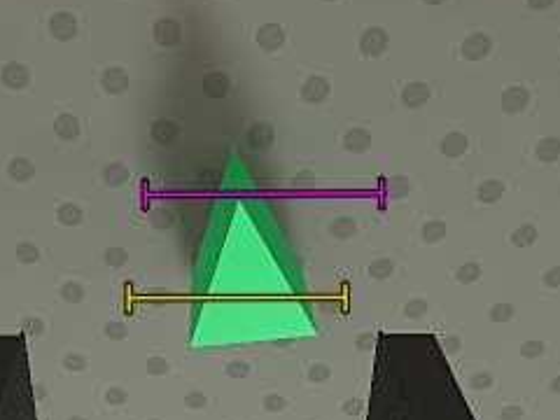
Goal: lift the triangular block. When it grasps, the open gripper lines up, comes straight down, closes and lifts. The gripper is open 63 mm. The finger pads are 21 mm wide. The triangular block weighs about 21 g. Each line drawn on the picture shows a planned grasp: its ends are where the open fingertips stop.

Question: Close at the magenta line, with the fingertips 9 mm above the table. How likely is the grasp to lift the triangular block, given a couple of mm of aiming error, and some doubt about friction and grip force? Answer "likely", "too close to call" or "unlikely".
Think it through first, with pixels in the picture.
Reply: Open fingertips: (145, 194) and (381, 193)
Way in: clear.
The fingers overlap it by 26 mm from their tips.
Width at the pads: 16 mm
Once gripped, the pads press on it about 20° from head-on.
Weight: about 21 g
Center of mass: (245, 262), 15 mm horizontally from the middle of where it's gripped
The pads can hold that.
Answer: likely
